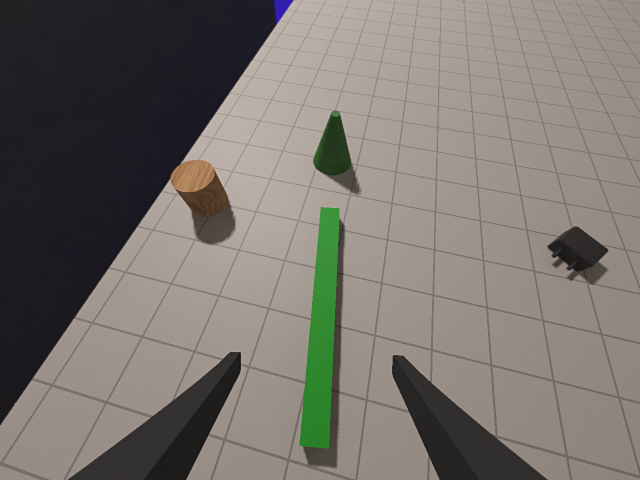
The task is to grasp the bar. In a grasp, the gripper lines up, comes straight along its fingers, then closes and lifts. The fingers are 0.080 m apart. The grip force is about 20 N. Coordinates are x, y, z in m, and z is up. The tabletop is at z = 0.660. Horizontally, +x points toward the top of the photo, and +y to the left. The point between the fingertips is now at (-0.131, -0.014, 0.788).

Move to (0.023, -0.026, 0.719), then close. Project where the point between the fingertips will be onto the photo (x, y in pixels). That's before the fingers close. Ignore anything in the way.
(328, 203)

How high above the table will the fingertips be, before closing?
0.059 m

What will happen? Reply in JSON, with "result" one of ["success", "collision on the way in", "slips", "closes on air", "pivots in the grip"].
{"result": "closes on air"}
